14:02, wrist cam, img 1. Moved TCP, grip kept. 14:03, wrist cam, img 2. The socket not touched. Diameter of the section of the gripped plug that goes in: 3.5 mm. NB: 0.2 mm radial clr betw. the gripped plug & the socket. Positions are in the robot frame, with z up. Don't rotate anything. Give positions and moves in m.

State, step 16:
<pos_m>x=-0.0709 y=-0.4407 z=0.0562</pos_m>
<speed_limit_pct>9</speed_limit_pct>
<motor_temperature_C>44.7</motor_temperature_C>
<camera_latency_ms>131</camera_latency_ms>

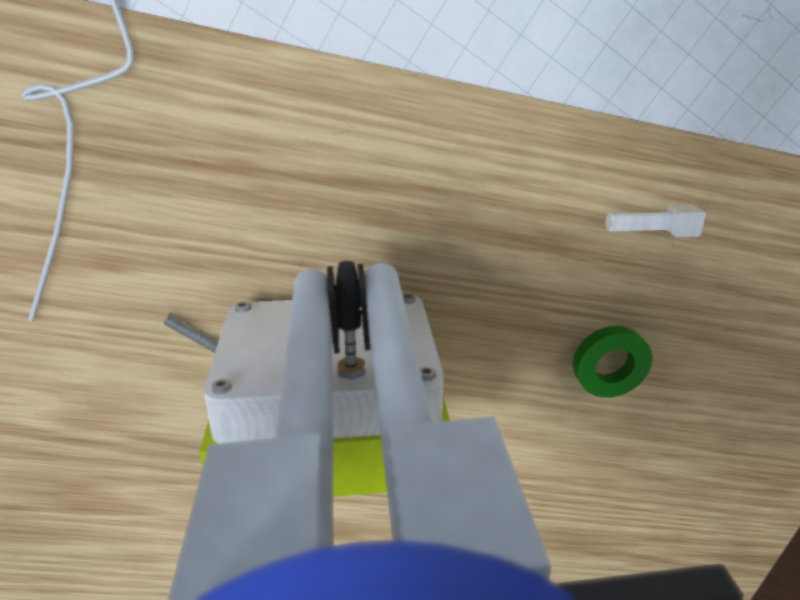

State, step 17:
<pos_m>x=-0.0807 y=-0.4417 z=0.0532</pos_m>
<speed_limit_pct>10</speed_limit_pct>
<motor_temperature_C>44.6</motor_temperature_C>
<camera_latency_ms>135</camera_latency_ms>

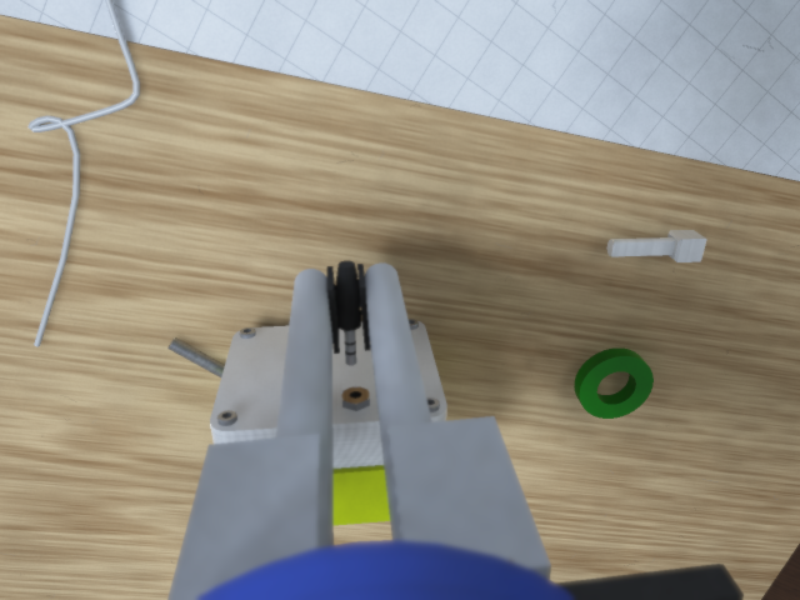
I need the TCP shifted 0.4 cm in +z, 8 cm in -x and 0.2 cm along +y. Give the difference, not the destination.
x=-0.0800 y=0.0020 z=0.0040
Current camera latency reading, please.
135 ms
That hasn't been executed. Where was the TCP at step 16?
x=-0.0709 y=-0.4407 z=0.0562
